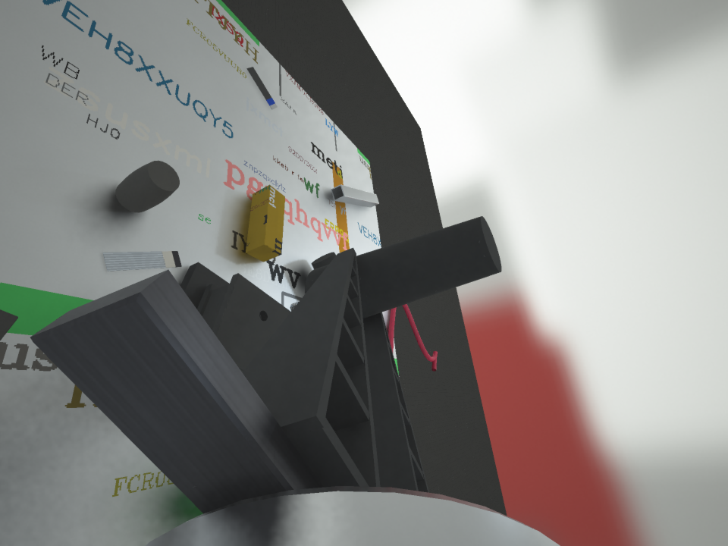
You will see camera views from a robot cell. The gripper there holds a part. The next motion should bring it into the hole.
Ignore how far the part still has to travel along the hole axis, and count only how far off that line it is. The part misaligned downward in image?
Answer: Yes
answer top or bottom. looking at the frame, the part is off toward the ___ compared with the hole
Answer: bottom
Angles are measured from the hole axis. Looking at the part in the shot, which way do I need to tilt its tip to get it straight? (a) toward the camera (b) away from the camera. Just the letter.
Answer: a
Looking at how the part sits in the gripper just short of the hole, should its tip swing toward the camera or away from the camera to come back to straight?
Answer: Its tip should swing 2° toward the camera.
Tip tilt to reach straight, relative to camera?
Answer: 2° toward the camera.
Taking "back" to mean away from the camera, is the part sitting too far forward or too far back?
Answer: too far forward
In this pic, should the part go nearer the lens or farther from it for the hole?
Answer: Farther
